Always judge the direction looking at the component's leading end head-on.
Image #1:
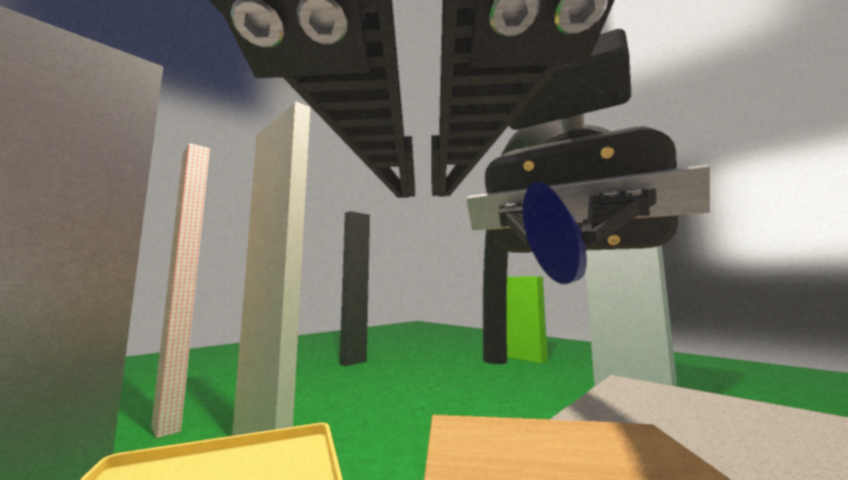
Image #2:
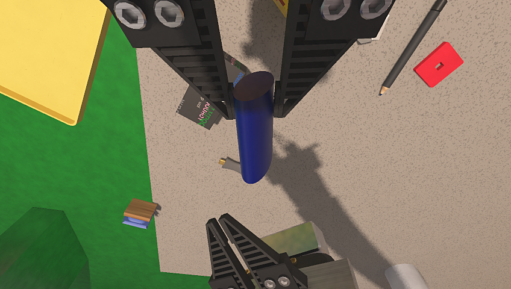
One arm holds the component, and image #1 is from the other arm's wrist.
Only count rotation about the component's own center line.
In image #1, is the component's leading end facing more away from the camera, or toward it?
toward

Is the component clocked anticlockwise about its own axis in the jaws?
yes

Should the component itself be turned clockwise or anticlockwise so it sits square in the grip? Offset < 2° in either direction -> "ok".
clockwise
